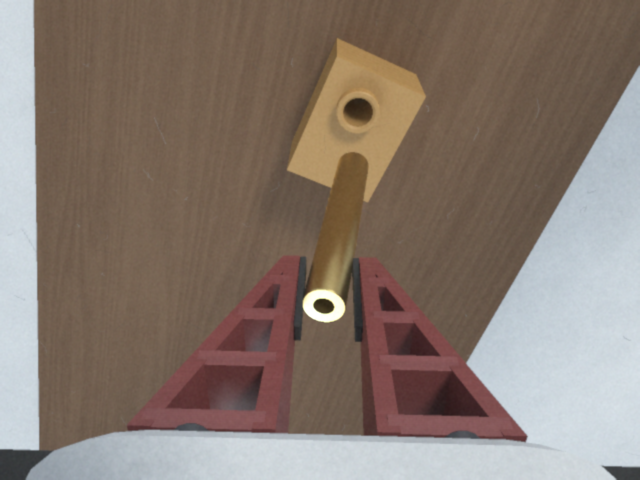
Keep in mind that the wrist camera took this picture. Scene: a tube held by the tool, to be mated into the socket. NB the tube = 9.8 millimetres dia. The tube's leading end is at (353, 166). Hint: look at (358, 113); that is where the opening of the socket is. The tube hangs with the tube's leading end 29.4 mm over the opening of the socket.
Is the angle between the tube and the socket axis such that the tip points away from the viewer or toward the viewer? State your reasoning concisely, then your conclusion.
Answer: If it were straight, the tube would be seen about 25° from end-on
It's seen about 29° from end-on
Its tail end leans 29 - 25 = 4° away from the viewer, so its tip points toward the viewer
Answer: Toward
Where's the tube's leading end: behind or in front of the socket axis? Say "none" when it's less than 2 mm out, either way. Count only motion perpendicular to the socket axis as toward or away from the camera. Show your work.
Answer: Tip at (353, 166), socket at (358, 113)
Gap along the axis ≈ 29.4 mm
Pushed straight in, it lands at (351, 131)
Its miss has a component of 17.2 px away from the viewer
Scale that way ≈ 2.68 px/mm
Offset = 17.2 / 2.68 = 6.4 mm
Answer: Behind
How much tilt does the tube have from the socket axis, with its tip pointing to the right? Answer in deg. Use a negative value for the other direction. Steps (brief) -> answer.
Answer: Tip at (353, 166)
50 mm back along its center line: (332, 265)
If it were straight, that would be at (358, 256)
The difference has a component of 27.3 px to the left
At about 4.21 px/mm, that's 27.3 / 4.21 = 6.5 mm
Its tail end leans asin(6.5 / 50) = 7° that way, so its tip points to the right
Answer: 7
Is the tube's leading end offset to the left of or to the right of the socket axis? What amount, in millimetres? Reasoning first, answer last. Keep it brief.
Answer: Tip at (353, 166), socket at (358, 113)
Gap along the axis ≈ 29.4 mm
Pushed straight in, it lands at (351, 131)
Its miss has a component of 8.4 px to the left
Scale that way ≈ 2.81 px/mm
Offset = 8.4 / 2.81 = 3.0 mm
Answer: Left, 3.0 mm
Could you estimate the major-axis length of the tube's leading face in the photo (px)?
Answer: 31 px
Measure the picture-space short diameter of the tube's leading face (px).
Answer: 27 px
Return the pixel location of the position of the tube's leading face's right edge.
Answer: (368, 165)
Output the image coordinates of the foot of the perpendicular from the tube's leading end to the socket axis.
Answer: (361, 146)
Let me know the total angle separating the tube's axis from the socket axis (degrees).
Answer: 8°
